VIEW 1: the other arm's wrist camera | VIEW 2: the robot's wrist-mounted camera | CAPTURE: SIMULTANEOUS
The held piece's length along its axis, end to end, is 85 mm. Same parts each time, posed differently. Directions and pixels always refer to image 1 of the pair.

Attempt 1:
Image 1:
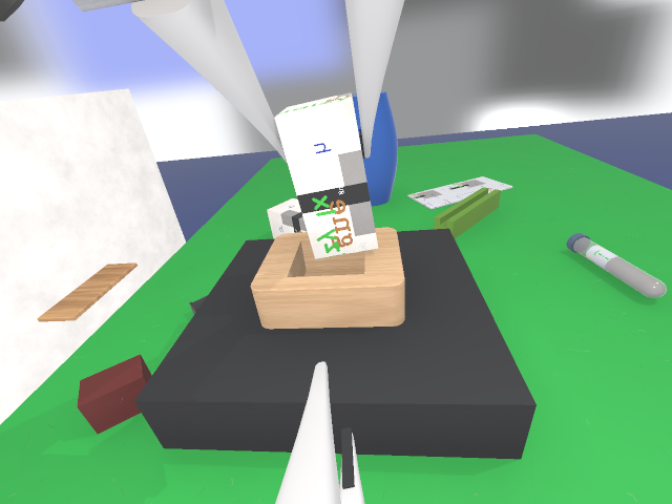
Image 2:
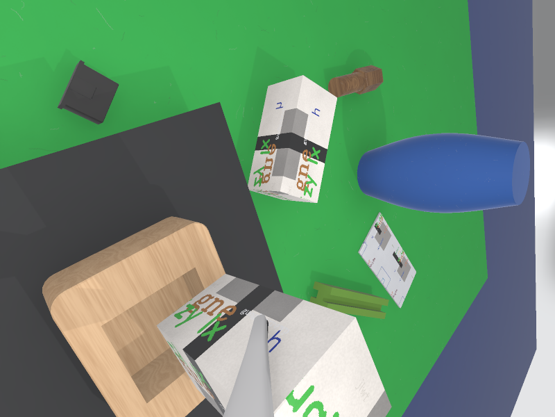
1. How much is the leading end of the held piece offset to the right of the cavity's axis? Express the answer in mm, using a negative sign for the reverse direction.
+12.4
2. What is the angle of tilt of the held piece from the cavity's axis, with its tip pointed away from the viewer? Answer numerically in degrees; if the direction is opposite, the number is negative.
0
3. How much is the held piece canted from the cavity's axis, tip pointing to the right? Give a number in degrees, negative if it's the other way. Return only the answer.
+6
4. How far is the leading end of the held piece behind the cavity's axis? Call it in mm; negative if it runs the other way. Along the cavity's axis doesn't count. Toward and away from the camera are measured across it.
+15.0
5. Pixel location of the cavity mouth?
(329, 255)

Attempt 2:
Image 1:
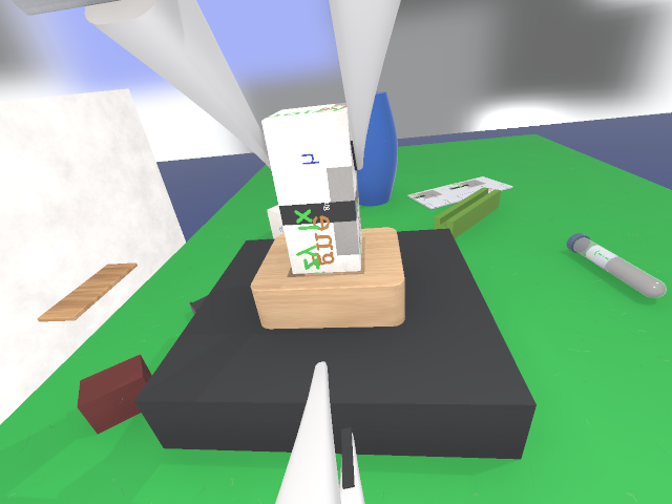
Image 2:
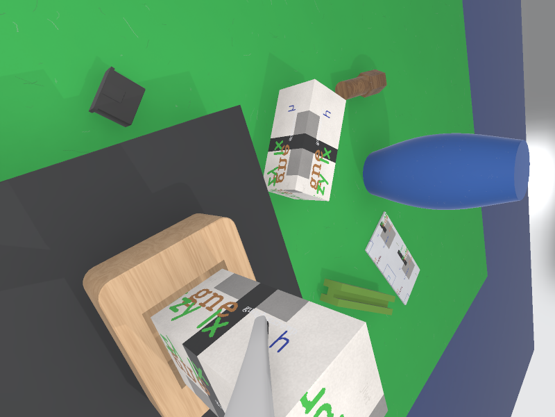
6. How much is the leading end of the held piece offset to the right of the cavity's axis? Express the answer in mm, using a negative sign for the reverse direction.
+0.5
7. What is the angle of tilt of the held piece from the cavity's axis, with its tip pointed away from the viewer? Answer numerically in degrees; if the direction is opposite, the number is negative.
0
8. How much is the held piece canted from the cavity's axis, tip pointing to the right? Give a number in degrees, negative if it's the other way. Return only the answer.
0
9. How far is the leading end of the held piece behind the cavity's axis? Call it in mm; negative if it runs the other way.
-0.5
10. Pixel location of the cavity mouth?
(329, 255)

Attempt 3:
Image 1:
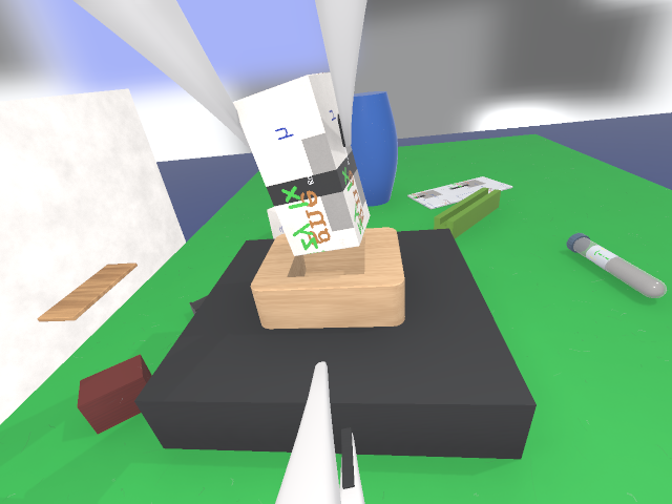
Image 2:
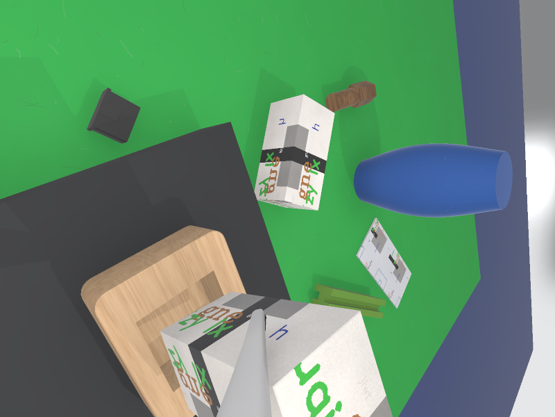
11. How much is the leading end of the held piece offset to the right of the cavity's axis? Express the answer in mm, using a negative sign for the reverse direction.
+4.7
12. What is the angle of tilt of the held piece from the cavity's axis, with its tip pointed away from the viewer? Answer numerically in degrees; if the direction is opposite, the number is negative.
-4
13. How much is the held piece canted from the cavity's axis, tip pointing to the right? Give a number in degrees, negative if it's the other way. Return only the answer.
+10
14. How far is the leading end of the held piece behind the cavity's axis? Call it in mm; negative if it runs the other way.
-0.9
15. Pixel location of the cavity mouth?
(329, 255)

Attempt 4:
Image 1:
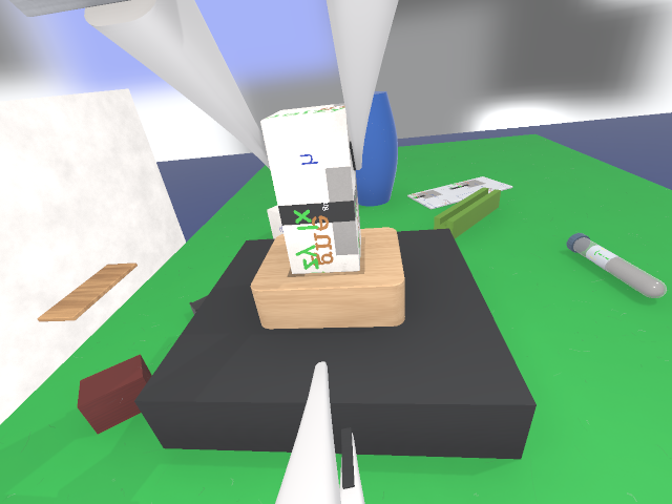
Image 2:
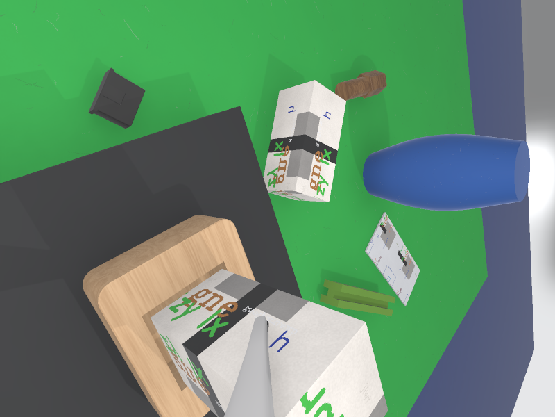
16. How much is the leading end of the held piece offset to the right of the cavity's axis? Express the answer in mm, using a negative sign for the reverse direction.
0.0
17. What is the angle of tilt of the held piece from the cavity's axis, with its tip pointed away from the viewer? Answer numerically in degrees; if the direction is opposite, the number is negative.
0
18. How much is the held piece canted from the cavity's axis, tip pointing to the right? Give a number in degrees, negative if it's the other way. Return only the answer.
0
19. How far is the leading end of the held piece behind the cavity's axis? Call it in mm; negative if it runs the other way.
0.0
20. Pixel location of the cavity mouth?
(329, 255)
